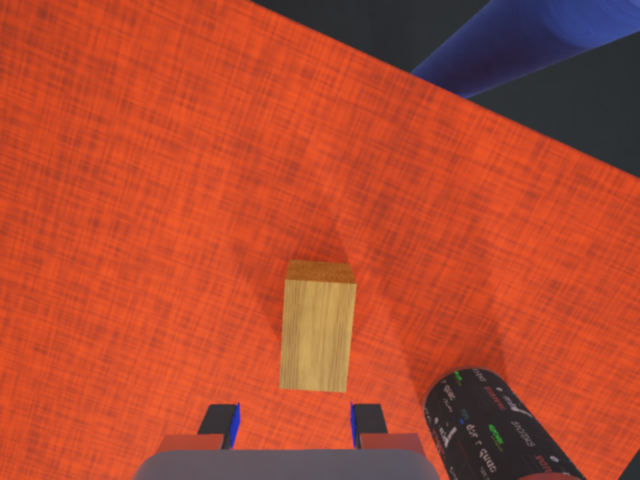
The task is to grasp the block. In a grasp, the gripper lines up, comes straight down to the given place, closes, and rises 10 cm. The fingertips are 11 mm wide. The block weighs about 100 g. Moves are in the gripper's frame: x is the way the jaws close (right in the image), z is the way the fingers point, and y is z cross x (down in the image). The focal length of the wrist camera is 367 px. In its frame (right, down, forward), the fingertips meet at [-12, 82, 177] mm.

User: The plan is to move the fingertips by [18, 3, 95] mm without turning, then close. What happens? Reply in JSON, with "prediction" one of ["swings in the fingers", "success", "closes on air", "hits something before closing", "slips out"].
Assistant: {"prediction": "hits something before closing"}

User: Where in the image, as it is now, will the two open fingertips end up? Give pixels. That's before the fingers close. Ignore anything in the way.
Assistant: [291, 328] and [363, 328]
